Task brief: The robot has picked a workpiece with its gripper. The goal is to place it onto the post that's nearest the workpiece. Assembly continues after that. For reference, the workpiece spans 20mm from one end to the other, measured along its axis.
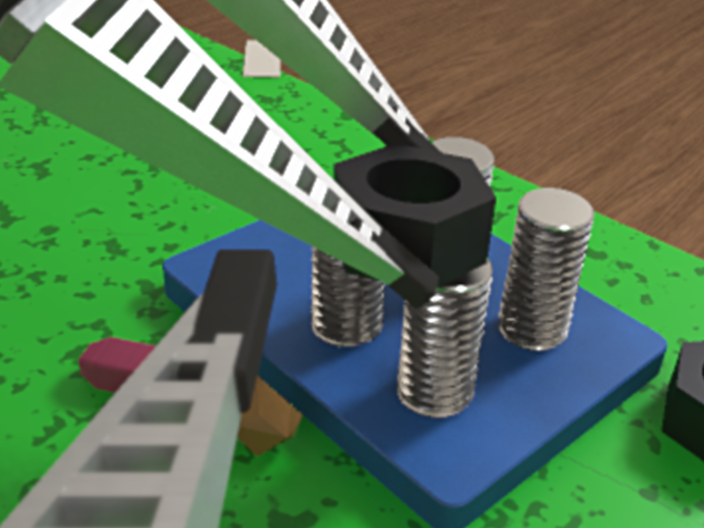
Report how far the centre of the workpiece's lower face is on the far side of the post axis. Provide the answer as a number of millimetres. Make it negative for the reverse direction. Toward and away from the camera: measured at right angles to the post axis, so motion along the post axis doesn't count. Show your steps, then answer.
Bottom at [407, 246], post at [451, 263]
Gap along the axis ≈ 3.3 mm
Pushed straight on, it lands at [407, 256]
Its miss has a component of 1.5 px further from the camera
Scale that way ≈ 2.11 px/mm
Offset = 1.5 / 2.11 = 0.7 mm
So: +0.7
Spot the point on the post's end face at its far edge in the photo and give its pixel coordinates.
[452, 240]
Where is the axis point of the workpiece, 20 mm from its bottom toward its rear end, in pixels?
[413, 181]
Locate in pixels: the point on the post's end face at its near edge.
[449, 286]
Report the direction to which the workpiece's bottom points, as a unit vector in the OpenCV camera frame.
[-0.08, 0.82, 0.56]
